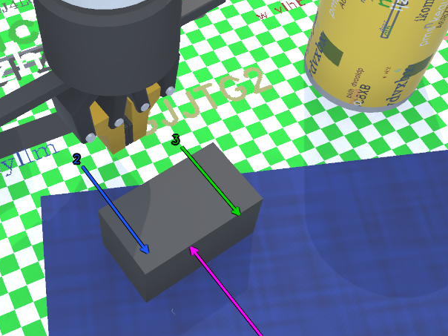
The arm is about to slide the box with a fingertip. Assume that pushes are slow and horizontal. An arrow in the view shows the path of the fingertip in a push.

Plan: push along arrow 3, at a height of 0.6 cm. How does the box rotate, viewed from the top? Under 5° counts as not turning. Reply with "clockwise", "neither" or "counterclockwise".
clockwise
